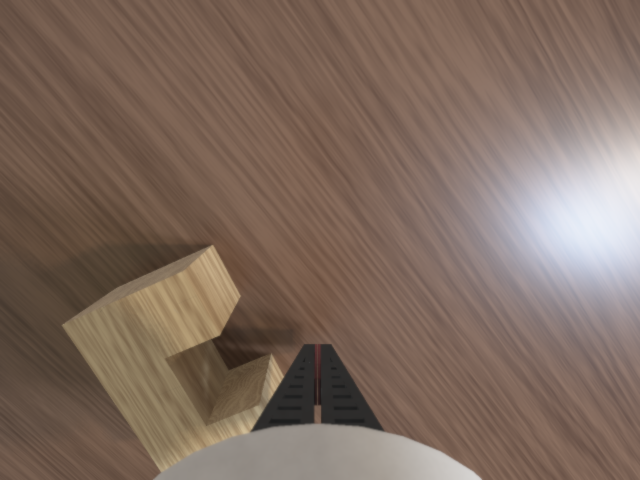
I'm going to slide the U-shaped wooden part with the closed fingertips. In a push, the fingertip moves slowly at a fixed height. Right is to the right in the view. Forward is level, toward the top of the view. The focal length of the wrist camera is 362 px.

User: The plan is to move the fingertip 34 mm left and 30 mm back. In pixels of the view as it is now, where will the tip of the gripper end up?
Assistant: [238, 417]

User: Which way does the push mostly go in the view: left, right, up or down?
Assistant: left

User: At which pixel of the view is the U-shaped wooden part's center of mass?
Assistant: [191, 369]

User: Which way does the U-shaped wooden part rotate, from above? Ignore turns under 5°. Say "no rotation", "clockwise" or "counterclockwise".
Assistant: clockwise

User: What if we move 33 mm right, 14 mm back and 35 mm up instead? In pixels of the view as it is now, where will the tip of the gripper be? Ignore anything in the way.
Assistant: [420, 453]

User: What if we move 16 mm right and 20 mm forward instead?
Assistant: [357, 311]

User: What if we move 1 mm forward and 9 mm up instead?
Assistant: [317, 366]
